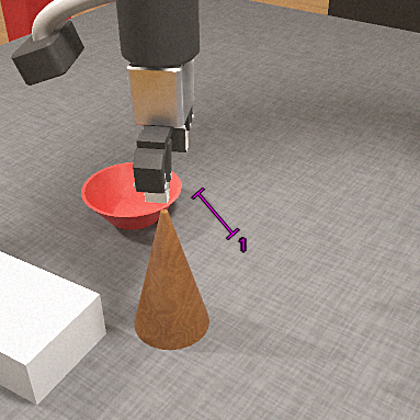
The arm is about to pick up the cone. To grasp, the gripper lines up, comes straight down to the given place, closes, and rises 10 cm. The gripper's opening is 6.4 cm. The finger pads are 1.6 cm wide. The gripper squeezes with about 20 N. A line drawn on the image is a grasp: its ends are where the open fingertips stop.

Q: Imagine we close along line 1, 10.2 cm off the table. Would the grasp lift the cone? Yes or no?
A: No
